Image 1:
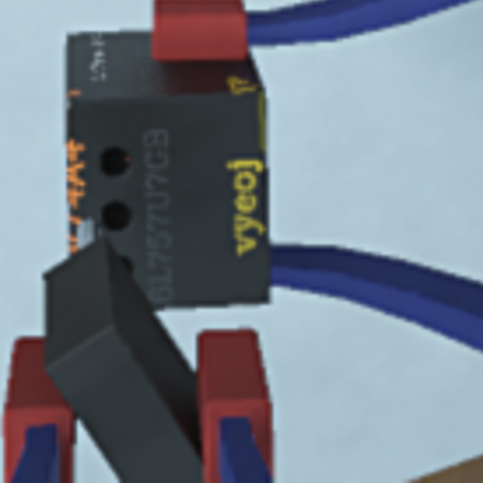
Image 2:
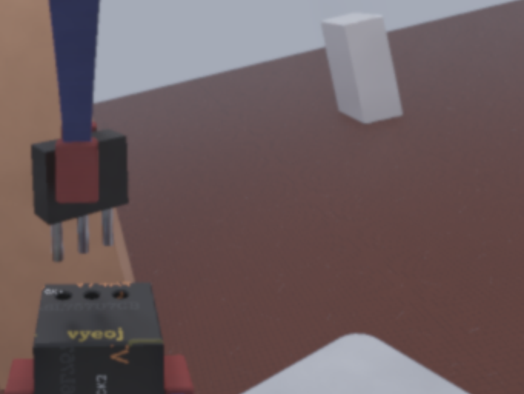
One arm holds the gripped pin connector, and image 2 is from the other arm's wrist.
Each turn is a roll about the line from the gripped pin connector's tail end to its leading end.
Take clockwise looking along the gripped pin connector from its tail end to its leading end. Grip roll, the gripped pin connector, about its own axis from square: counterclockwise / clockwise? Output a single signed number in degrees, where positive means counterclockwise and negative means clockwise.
30
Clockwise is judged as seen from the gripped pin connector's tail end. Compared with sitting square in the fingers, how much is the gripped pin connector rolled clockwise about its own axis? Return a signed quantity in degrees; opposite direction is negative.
-30
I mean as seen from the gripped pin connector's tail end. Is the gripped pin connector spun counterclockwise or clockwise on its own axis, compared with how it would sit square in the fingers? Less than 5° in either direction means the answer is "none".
Counterclockwise
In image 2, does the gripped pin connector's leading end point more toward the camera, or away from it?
Away
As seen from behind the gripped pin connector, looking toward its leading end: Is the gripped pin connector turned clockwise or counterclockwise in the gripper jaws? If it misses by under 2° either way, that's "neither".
Counterclockwise
